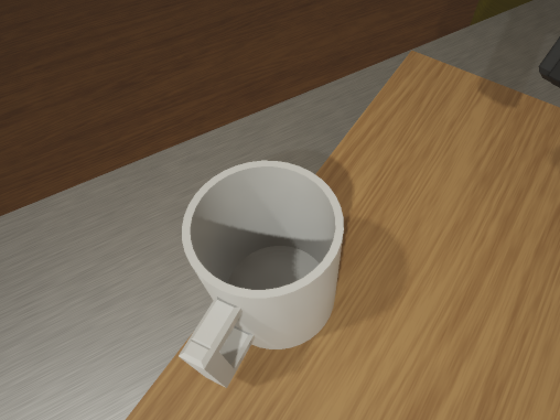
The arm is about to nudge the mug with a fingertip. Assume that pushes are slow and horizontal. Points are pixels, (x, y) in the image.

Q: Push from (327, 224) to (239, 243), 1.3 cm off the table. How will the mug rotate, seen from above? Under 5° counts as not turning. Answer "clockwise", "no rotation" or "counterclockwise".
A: counterclockwise

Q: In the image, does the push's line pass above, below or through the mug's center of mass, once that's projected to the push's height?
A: Above it

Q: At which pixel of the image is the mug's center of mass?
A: (267, 278)

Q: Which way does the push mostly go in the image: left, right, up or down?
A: left
